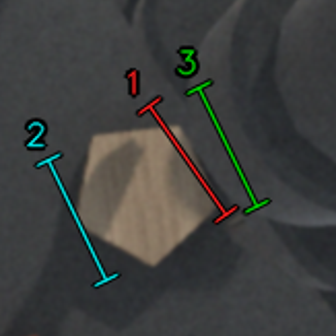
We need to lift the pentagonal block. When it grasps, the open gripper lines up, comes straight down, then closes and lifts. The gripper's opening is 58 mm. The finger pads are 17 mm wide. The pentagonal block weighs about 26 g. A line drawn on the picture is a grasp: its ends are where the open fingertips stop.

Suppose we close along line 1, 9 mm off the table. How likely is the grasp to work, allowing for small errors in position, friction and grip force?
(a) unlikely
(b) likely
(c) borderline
b
